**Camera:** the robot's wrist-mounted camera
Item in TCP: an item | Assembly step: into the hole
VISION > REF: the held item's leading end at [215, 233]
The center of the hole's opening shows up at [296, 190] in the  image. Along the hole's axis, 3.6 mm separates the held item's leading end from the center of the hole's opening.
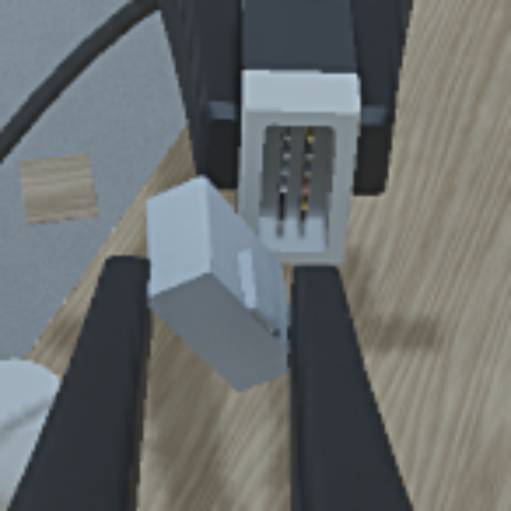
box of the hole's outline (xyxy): [257, 124, 337, 252]
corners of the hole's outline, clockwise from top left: [264, 124], [337, 126], [325, 252], [257, 250]
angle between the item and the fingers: 8 degrees
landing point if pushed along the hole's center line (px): [216, 212]
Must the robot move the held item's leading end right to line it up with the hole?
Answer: yes
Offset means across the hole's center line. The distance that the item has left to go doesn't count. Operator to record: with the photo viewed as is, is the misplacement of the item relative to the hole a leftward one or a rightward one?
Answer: Leftward
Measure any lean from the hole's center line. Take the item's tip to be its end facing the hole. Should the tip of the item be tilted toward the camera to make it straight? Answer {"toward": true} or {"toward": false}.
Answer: {"toward": false}
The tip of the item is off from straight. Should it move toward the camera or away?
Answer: away
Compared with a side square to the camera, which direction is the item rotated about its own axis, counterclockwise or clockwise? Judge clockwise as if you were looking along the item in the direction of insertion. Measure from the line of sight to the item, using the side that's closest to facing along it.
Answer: counterclockwise
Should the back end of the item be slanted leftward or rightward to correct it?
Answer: It should be slanted leftward.
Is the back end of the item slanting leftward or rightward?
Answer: It slants rightward.
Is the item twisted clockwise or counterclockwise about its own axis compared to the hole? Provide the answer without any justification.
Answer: counterclockwise
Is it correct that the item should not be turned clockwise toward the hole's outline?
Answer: No
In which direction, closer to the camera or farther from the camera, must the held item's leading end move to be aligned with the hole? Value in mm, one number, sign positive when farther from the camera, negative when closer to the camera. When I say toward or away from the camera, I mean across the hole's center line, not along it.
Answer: -3
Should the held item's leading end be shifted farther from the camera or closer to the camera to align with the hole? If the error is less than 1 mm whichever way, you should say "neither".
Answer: closer
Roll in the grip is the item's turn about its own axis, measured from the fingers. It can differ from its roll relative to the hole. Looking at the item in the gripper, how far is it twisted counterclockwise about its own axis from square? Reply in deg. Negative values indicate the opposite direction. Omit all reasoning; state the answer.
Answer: 32
